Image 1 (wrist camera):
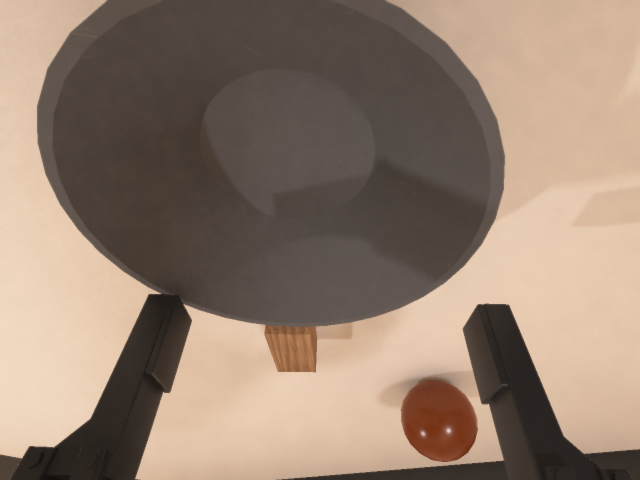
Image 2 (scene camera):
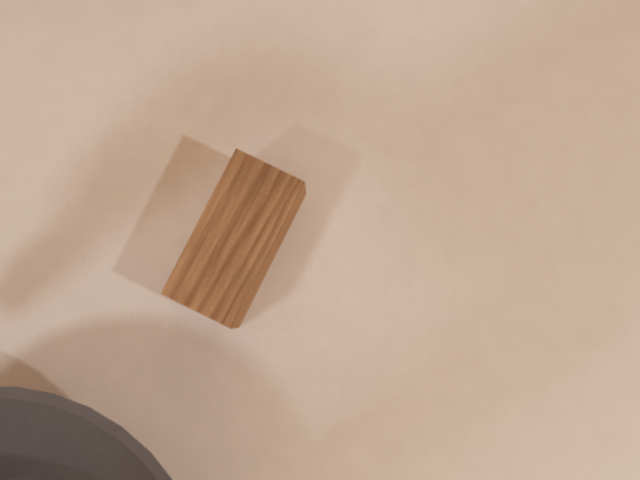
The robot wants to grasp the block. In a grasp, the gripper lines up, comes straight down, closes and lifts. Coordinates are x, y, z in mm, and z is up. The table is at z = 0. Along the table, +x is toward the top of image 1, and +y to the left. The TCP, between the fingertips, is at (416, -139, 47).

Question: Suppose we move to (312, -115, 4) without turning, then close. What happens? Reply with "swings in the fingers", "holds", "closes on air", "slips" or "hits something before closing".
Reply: holds

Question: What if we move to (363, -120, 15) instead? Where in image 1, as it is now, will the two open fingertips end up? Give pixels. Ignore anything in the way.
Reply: (195, 306) and (390, 312)

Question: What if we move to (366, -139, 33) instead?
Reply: (220, 334) and (432, 340)
